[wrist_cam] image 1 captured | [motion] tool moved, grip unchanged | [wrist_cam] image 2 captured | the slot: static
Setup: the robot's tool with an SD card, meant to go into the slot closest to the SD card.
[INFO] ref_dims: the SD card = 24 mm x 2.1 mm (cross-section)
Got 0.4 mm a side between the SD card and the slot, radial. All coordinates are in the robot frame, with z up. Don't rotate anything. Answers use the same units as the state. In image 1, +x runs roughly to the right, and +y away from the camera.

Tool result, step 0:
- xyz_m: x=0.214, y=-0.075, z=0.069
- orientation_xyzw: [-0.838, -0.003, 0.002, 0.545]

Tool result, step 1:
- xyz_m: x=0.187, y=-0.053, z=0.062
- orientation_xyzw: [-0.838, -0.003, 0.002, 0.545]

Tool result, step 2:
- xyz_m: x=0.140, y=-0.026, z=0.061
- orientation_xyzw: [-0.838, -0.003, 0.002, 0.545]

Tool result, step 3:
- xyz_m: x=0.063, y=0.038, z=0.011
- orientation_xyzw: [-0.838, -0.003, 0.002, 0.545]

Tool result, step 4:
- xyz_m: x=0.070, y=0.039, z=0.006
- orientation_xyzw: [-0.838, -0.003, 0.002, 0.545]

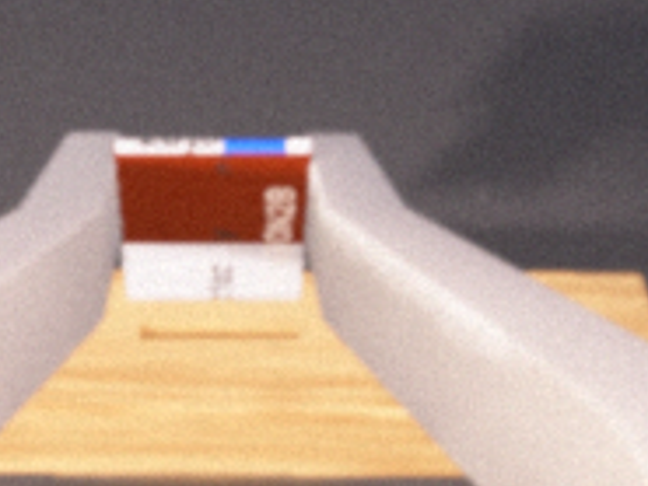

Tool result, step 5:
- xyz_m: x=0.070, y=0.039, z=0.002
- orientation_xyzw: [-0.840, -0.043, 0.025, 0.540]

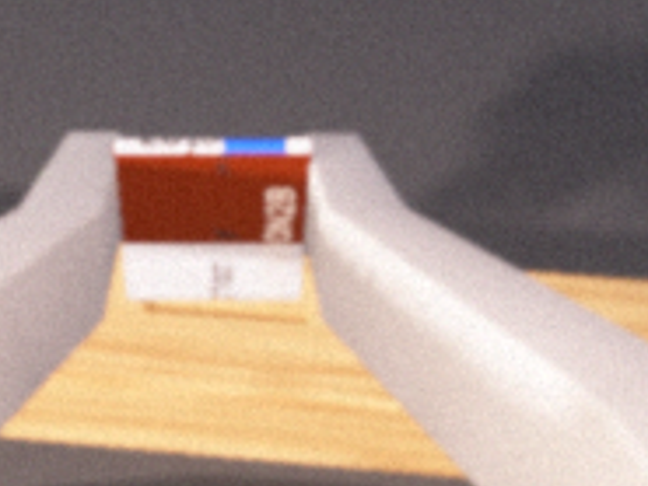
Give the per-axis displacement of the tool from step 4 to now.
x=0.000, y=0.000, z=-0.004

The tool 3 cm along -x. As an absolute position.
x=0.040, y=0.039, z=0.002
